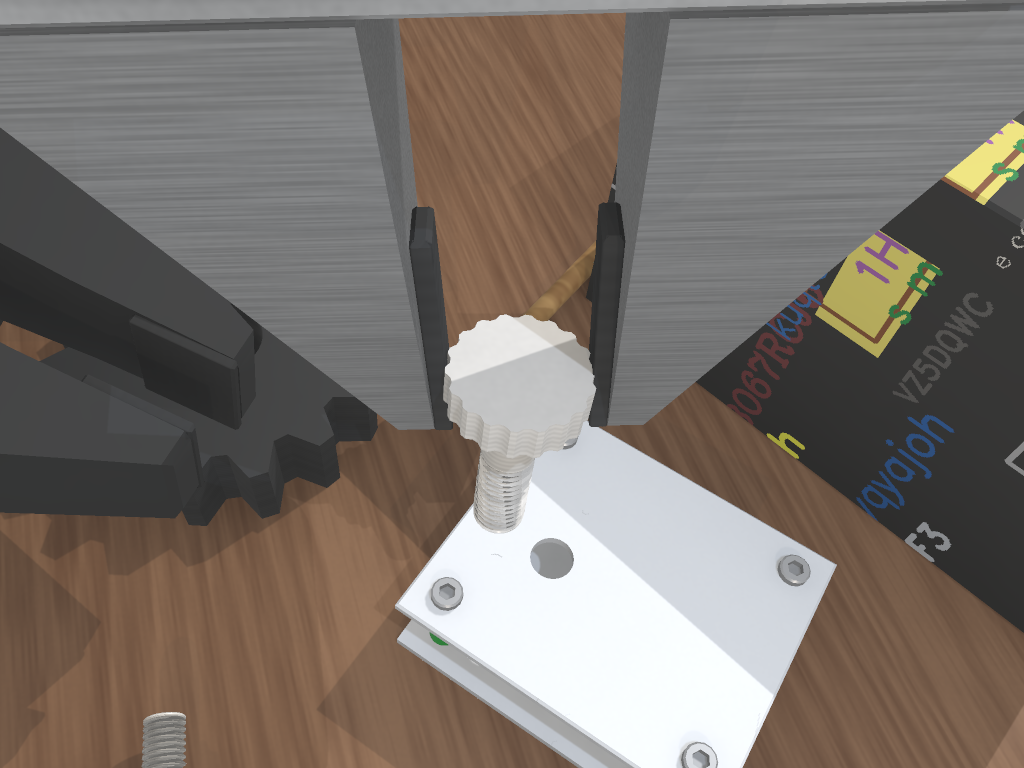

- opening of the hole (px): [552, 558]
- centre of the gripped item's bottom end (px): [498, 512]
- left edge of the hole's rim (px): [530, 553]
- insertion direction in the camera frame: [-0.08, 0.57, 0.82]
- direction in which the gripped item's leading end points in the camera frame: [-0.10, 0.62, 0.77]
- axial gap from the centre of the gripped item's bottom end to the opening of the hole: 34.8 mm
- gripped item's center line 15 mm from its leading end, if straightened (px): [508, 446]
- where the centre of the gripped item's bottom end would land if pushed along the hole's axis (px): [481, 619]

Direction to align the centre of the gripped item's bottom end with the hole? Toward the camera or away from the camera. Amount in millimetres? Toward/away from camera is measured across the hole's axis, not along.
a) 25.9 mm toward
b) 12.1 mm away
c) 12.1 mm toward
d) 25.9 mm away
b

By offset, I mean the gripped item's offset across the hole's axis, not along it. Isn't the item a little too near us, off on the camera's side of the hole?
Yes

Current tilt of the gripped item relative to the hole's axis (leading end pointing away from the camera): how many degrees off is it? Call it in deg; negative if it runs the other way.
-4

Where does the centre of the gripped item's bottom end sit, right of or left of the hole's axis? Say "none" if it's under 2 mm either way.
left

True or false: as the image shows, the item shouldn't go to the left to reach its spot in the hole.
True
